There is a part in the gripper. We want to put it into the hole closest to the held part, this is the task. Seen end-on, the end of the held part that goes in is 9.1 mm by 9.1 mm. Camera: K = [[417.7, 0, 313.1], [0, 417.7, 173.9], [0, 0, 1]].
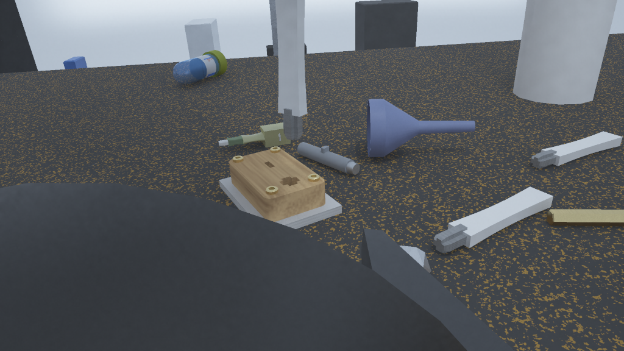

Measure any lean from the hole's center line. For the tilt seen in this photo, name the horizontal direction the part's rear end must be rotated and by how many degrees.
Left, 3°
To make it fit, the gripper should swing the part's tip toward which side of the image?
Right
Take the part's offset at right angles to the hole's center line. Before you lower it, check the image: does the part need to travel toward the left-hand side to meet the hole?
Yes
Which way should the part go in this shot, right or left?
It should go left.
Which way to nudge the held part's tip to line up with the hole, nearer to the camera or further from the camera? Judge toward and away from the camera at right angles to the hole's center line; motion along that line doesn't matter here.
nearer
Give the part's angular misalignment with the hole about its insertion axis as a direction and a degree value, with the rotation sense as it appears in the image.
anticlockwise 27 deg
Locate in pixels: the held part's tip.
[293, 138]
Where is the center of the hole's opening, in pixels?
[289, 181]
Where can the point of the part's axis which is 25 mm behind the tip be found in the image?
[292, 90]
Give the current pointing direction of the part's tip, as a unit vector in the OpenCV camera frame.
[0.00, 0.91, 0.42]
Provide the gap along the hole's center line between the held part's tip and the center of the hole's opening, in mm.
24 mm
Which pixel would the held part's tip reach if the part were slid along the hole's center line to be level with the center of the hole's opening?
[296, 178]
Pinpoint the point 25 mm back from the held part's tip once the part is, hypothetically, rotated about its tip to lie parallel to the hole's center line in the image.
[289, 91]
